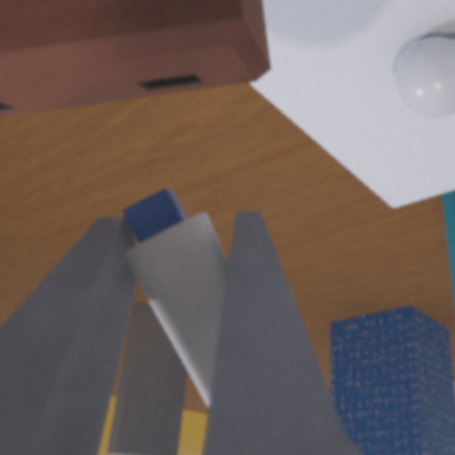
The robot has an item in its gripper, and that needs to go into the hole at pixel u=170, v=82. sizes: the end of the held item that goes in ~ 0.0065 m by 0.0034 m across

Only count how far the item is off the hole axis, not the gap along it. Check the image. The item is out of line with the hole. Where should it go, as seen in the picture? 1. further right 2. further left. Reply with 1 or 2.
1
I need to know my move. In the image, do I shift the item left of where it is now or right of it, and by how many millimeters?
Right of it, 4.6 mm
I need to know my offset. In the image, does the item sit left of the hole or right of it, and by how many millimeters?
Left of it, 4.6 mm
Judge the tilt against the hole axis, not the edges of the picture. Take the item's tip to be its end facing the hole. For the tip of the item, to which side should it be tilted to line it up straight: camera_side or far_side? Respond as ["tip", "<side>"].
["tip", "camera_side"]
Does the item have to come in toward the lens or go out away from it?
in
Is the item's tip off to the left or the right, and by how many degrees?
The left, 19°
